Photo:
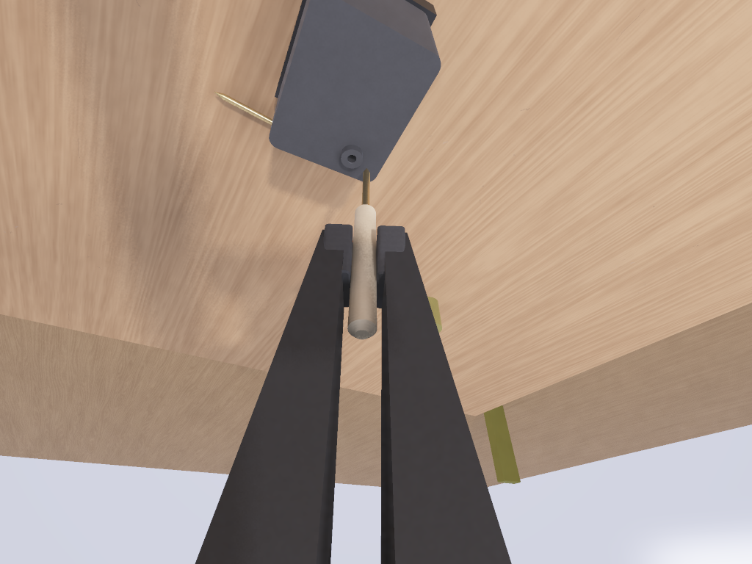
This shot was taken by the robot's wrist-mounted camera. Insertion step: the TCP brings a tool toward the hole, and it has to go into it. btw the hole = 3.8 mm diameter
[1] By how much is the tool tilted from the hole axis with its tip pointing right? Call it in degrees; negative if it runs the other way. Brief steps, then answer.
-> Tip at (366, 168)
50 mm back along its center line: (364, 236)
If it were straight, that would be at (369, 255)
The difference has a component of 4.5 px left
At about 2.9 px/mm, that's 4.5 / 2.9 = 1.6 mm
Its back end leans asin(1.6 / 50) = 2° that way, so its tip points right
Answer: +2
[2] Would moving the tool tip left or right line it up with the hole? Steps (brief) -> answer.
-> Tip at (366, 168), hole at (351, 159)
Gap along the axis ≈ 0.2 mm
Pushed straight in, it lands at (366, 168)
Its miss has a component of 14.7 px right
Scale that way ≈ 2.34 px/mm
Offset = 14.7 / 2.34 = 6.3 mm
Answer: Left
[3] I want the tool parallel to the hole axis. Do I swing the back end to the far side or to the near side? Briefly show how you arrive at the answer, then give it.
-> Tip at (366, 168)
50 mm back along its center line: (364, 236)
If it were straight, that would be at (369, 255)
The difference has a component of 17.0 px to the near side
At about 1.99 px/mm, that's 17.0 / 1.99 = 8.5 mm
Its back end leans asin(8.5 / 50) = 10° that way, so its tip points to the far side
Answer: Far side
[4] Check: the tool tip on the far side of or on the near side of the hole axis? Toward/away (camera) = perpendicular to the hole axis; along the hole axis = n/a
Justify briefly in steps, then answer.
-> Tip at (366, 168), hole at (351, 159)
Gap along the axis ≈ 0.2 mm
Pushed straight in, it lands at (366, 168)
Its miss has a component of 9.1 px to the far side
Scale that way ≈ 2.01 px/mm
Offset = 9.1 / 2.01 = 4.5 mm
Answer: Far side
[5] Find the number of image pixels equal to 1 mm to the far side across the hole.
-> 2.1
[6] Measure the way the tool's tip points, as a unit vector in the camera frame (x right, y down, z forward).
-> [-0.01, -0.68, 0.73]
